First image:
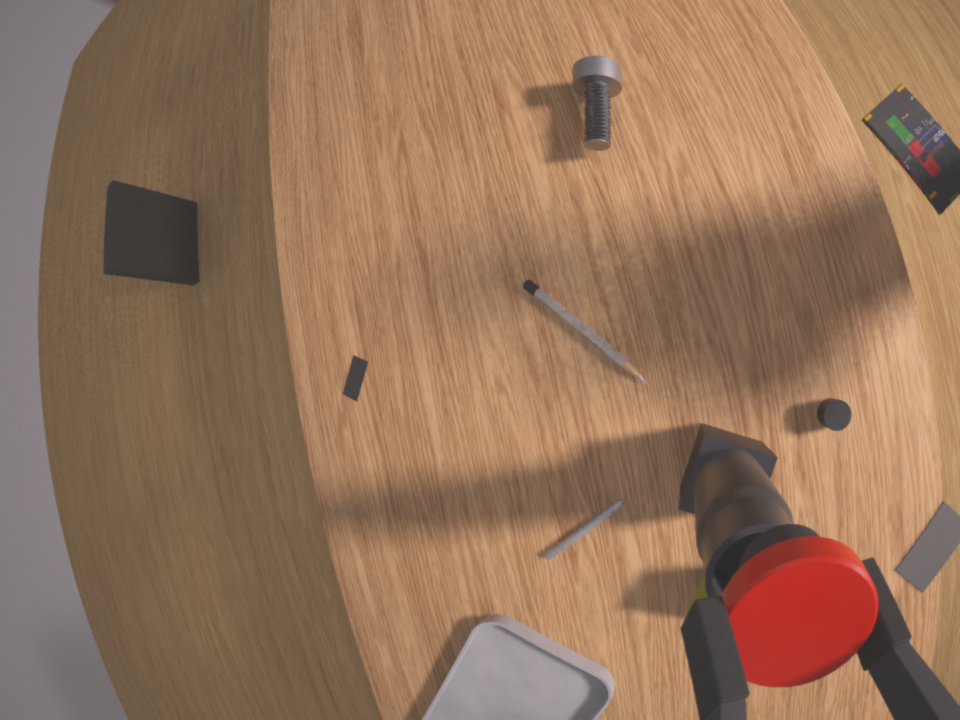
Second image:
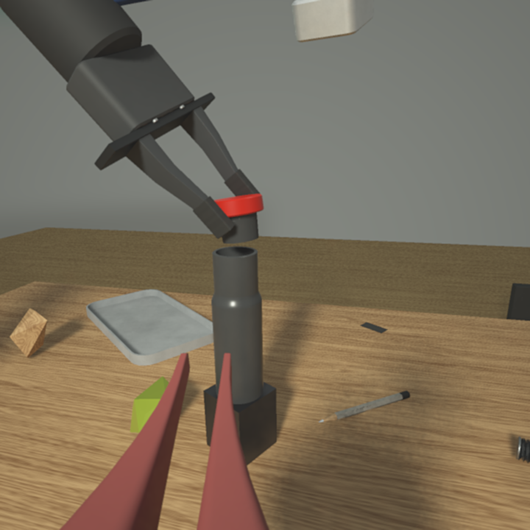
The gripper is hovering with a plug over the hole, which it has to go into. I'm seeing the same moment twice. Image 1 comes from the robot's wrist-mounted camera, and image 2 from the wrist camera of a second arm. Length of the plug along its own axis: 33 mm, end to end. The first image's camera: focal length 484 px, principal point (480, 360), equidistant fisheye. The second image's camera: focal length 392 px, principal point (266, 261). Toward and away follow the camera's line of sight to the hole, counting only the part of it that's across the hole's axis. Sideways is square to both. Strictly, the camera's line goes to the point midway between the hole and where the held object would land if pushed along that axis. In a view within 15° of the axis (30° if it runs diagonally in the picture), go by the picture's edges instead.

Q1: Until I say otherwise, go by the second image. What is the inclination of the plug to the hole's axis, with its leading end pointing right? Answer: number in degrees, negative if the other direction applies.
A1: 7
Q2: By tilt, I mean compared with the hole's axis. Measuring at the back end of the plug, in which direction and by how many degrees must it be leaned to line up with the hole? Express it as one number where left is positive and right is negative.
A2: -7°
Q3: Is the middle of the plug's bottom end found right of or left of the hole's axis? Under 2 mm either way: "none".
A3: Right
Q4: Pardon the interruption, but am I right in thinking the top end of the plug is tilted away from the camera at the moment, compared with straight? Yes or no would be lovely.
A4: Yes
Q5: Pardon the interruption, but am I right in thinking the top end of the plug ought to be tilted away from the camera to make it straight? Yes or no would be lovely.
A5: No
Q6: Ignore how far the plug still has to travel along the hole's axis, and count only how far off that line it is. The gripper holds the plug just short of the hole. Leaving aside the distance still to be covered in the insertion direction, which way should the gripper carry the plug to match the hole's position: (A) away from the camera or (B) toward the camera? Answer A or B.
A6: A
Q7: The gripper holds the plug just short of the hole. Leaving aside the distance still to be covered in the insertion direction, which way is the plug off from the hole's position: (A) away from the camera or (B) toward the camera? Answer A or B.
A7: B
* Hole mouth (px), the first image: (758, 576)
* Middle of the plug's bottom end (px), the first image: (783, 565)
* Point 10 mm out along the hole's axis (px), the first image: (761, 589)
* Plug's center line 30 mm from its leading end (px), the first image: (799, 623)
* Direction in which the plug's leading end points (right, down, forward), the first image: [0.39, -0.13, 0.91]
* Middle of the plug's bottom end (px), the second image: (240, 239)
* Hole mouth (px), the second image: (235, 251)
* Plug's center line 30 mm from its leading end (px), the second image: (235, 201)
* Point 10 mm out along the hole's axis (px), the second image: (234, 239)
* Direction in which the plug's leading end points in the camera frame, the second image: [0.14, 0.97, 0.21]
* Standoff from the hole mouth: 12 mm
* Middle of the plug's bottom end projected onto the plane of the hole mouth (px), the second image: (241, 254)
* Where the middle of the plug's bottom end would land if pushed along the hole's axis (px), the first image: (777, 551)
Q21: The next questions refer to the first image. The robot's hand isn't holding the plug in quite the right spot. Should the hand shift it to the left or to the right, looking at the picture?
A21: It should shift it to the left.
